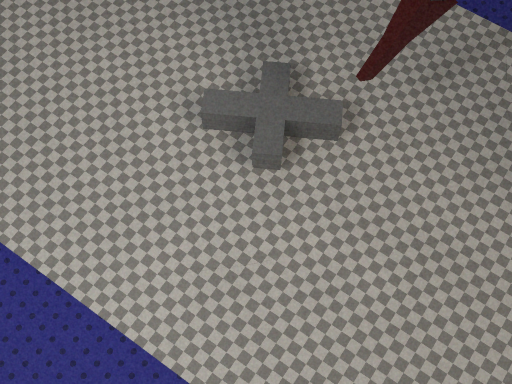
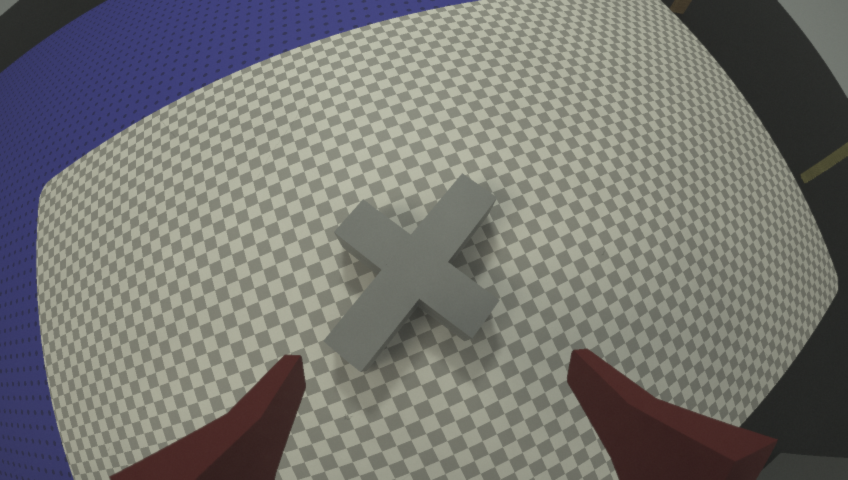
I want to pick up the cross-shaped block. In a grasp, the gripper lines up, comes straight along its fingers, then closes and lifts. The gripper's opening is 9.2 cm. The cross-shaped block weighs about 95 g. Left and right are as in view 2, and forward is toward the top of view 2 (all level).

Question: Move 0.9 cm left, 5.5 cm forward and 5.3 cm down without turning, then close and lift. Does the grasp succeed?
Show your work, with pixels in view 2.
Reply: Open fingertips: (321, 256) and (502, 256)
Their height above the table: 2.3 cm
Way in: clear.
The fingers overlap it by 0.7 cm from their tips.
They meet a corner or a slope.
That's too steep for friction to hold.
Answer: No.
